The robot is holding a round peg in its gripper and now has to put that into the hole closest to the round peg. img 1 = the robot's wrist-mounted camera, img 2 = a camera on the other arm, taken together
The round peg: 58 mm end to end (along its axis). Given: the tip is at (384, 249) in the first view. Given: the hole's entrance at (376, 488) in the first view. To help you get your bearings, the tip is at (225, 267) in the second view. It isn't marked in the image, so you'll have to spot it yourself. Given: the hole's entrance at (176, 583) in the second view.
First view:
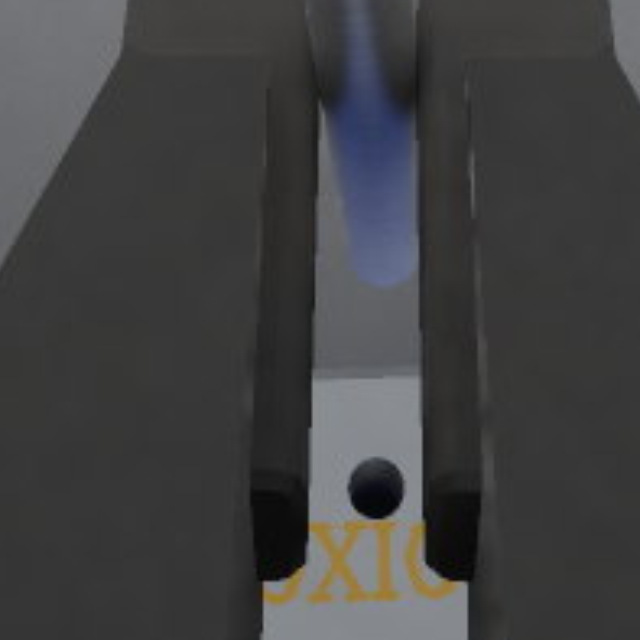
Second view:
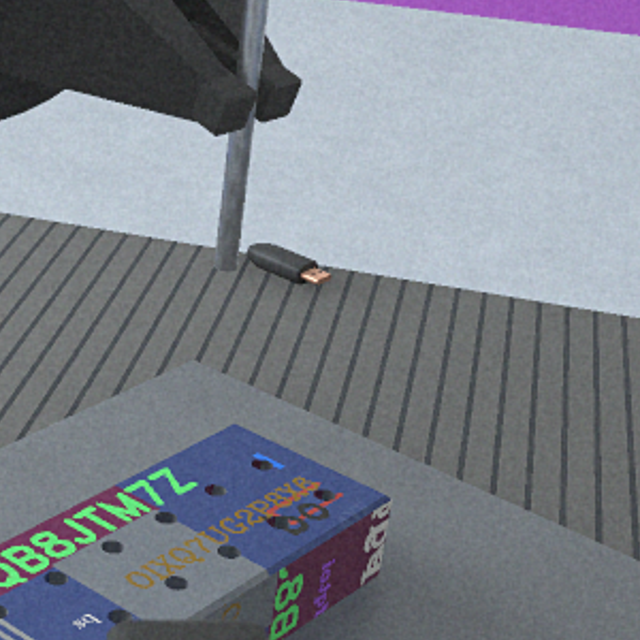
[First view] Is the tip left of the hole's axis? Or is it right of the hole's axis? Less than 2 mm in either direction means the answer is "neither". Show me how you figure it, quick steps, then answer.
Tip at (384, 249), hole at (376, 488)
Gap along the axis ≈ 73.2 mm
Pushed straight in, it lands at (376, 449)
Its miss has a component of 0.6 px right
Scale that way ≈ 10.99 px/mm
Offset = 0.6 / 10.99 = 0.1 mm
So: neither

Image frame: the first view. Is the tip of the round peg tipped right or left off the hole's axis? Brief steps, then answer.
Tip at (384, 249)
30 mm back along its center line: (369, 98)
If it were straight, that would be at (389, 84)
The difference has a component of 20.5 px left
At about 21.89 px/mm, that's 20.5 / 21.89 = 0.9 mm
Its top leans asin(0.9 / 30) = 2° that way, so its tip points right
So: right

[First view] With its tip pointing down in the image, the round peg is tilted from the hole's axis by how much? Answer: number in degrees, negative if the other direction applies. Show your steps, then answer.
Tip at (384, 249)
30 mm back along its center line: (369, 98)
If it were straight, that would be at (389, 84)
The difference has a component of 14.0 px down in the image
At about 21.63 px/mm, that's 14.0 / 21.63 = 0.6 mm
Its top leans asin(0.6 / 30) = 1° that way, so its tip points up in the image
So: -1

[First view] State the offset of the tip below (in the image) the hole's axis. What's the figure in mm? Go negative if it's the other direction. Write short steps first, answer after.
Tip at (384, 249), hole at (376, 488)
Gap along the axis ≈ 73.2 mm
Pushed straight in, it lands at (376, 449)
Its miss has a component of 38.6 px up in the image
Scale that way ≈ 12.03 px/mm
Offset = 38.6 / 12.03 = 3.2 mm
So: -3.2

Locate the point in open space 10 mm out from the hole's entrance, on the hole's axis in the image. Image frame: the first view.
(376, 471)

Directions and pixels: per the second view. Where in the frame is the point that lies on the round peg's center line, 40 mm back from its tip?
(249, 59)

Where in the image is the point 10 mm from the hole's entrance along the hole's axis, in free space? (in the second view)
(181, 542)

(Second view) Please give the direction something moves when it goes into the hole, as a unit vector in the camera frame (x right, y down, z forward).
[-0.05, 0.90, 0.43]

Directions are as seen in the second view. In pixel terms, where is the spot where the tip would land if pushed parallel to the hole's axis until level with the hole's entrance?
(188, 590)

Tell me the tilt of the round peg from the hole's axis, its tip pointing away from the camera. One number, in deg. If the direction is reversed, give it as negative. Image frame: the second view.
-2

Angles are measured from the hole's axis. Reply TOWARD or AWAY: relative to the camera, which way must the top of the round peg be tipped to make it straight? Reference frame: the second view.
TOWARD
